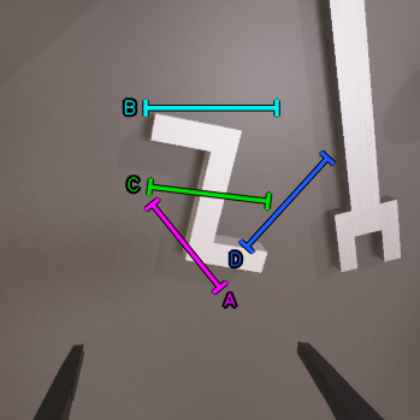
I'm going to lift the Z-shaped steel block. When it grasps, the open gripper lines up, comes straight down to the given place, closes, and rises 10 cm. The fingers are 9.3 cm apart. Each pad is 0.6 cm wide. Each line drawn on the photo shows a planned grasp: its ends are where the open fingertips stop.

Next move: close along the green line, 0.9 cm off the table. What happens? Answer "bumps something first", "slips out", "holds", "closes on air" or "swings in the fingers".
holds
